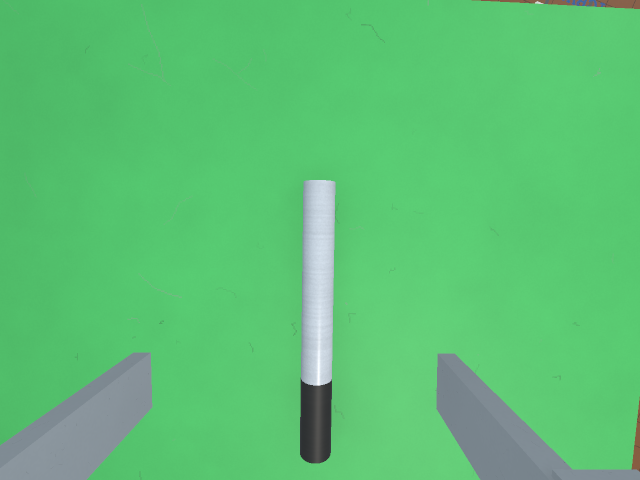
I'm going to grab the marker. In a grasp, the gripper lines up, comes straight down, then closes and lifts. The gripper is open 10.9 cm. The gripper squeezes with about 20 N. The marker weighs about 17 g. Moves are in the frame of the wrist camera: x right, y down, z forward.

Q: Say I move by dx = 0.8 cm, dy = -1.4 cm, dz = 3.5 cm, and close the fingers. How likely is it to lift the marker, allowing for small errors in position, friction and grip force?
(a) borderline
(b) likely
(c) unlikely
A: a

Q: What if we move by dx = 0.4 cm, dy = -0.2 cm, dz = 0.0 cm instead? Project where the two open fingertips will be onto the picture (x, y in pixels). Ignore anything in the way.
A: [164, 372] and [445, 373]

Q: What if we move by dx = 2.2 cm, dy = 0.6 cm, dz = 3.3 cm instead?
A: [234, 360] and [456, 361]

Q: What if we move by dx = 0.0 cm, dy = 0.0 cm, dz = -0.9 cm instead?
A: [140, 388] and [444, 390]
